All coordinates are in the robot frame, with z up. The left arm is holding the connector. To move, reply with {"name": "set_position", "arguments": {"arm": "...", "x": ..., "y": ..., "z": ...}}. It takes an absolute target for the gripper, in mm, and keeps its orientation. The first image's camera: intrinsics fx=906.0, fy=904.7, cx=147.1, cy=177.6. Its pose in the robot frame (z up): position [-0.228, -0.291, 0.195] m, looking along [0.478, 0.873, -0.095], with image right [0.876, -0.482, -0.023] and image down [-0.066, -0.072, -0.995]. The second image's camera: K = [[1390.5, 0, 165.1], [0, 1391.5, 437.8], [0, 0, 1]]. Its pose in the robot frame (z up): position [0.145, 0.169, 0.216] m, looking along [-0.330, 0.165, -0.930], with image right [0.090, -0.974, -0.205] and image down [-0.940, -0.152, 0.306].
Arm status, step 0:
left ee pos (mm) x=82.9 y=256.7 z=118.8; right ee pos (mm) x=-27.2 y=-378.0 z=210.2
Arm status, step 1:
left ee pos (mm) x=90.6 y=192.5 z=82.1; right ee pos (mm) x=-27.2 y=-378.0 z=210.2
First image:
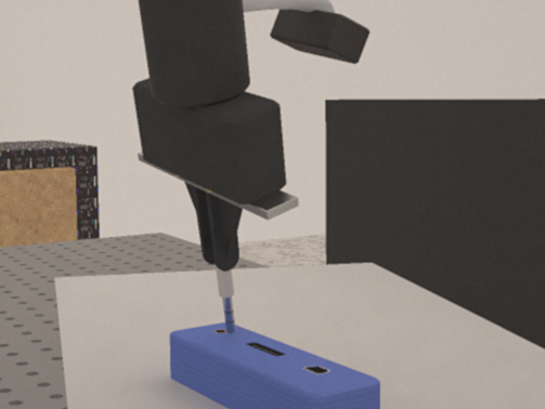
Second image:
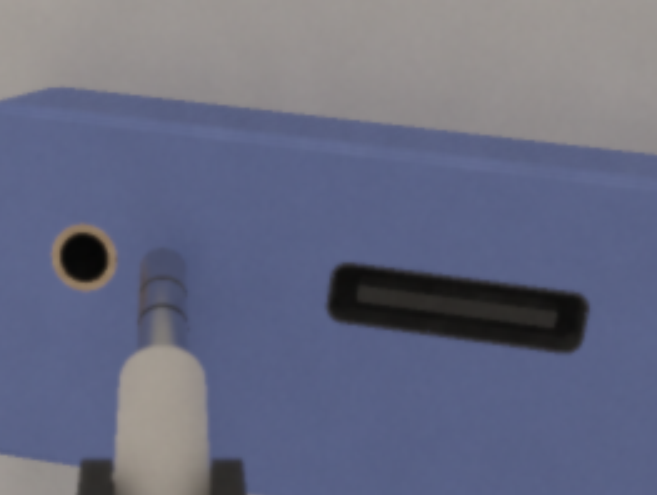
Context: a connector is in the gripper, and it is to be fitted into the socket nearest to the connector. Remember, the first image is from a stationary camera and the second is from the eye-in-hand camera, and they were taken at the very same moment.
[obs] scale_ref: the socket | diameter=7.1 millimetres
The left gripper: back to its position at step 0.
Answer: {"name": "set_position", "arguments": {"arm": "left", "x": 82.9, "y": 256.7, "z": 118.8}}
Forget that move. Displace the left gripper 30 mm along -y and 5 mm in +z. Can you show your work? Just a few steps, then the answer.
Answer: Now at x=90.6 y=192.5 z=82.1
Move by x=0.0 y=-30.0 z=5.0
x: 90.6 + 0.0 = 90.6
y: 192.5 - 30.0 = 162.5
z: 82.1 + 5.0 = 87.1
Answer: {"name": "set_position", "arguments": {"arm": "left", "x": 90.6, "y": 162.5, "z": 87.1}}
